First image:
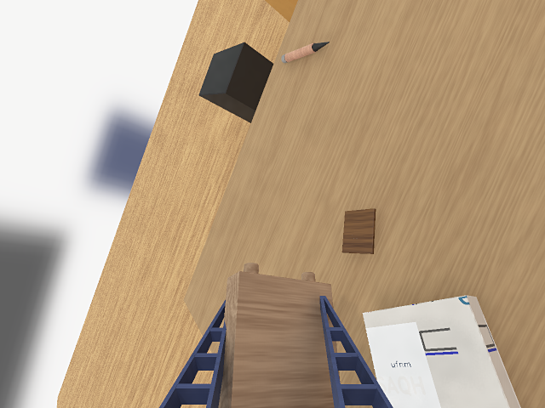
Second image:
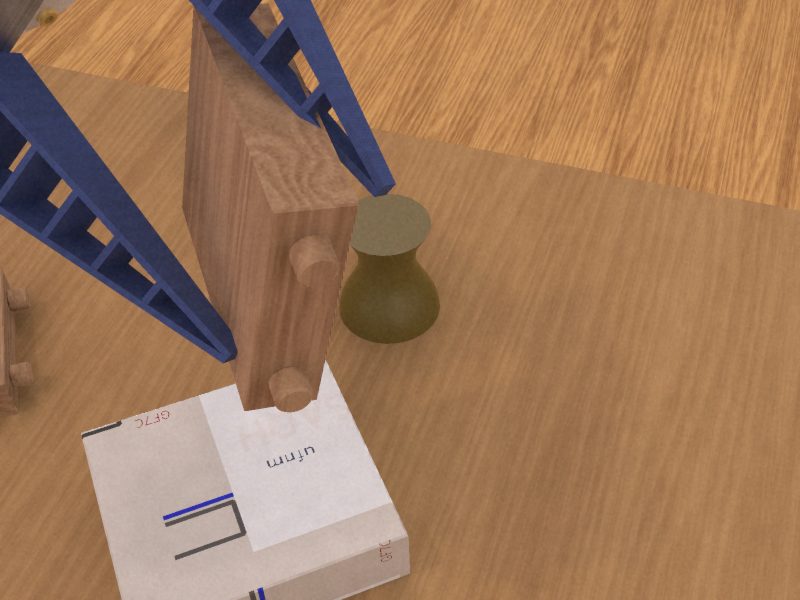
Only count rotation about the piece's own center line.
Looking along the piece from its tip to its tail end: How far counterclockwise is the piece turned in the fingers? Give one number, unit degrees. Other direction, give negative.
31.0
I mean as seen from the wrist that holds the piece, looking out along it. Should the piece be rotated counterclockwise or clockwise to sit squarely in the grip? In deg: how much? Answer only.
Counterclockwise, 31.0 degrees
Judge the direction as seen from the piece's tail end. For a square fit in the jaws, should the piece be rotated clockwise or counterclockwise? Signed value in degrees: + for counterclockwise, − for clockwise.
31.0
